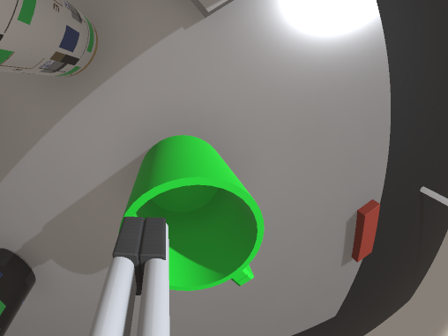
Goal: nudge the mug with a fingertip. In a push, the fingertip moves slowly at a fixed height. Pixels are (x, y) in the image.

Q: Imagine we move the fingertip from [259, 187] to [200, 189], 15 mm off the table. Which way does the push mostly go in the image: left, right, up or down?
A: left

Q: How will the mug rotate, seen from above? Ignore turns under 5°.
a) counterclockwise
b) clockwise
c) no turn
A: c
